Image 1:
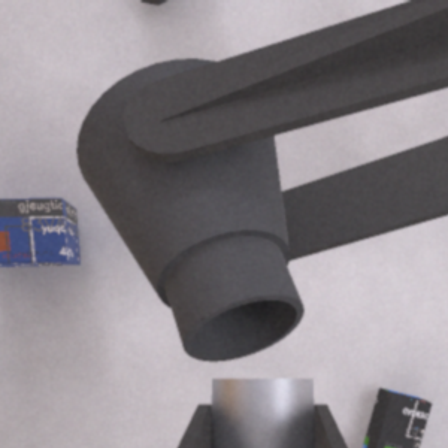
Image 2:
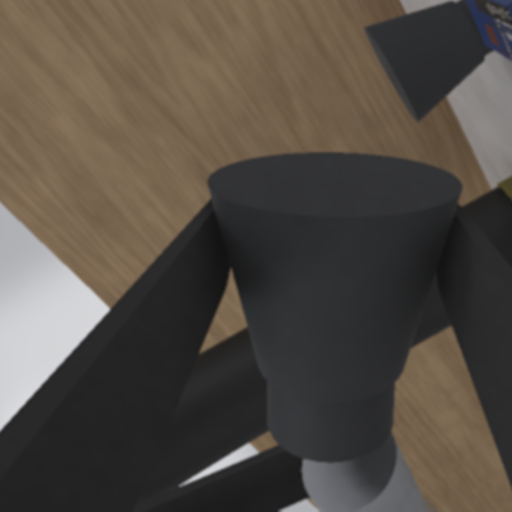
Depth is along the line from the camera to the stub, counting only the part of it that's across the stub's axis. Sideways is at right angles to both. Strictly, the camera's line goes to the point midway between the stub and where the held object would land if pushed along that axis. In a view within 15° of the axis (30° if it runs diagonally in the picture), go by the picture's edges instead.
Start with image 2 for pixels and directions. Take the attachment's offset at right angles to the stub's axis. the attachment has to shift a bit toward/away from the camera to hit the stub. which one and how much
toward, 4.4 mm
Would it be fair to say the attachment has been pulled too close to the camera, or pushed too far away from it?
pushed
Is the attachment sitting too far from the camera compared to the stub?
Yes
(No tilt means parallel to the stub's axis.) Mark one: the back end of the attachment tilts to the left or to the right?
right
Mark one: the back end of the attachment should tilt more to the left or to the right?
left
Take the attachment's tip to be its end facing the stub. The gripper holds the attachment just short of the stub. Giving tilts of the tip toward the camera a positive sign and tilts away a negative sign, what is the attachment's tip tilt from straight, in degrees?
+10°
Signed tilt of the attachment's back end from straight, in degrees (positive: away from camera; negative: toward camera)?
+10°
